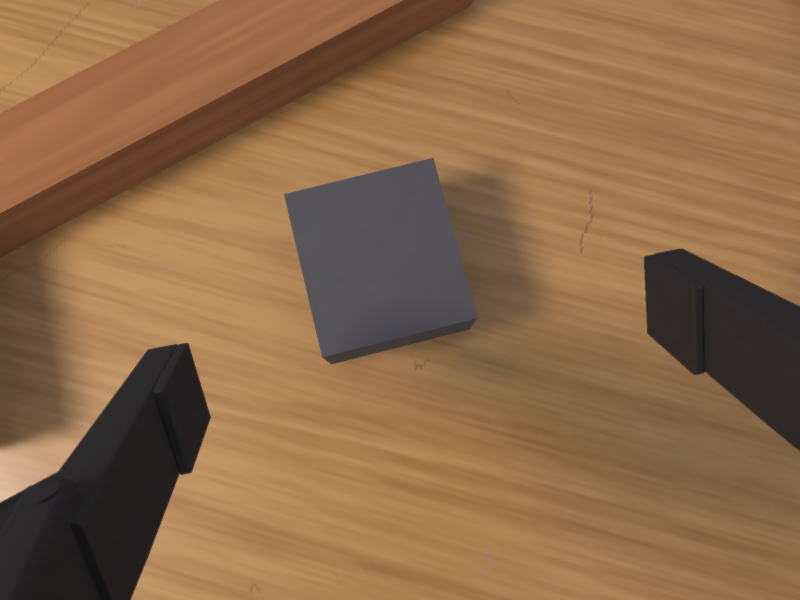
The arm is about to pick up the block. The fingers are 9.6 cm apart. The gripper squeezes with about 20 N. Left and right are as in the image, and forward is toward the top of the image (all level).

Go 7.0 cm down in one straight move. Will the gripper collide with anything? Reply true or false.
true
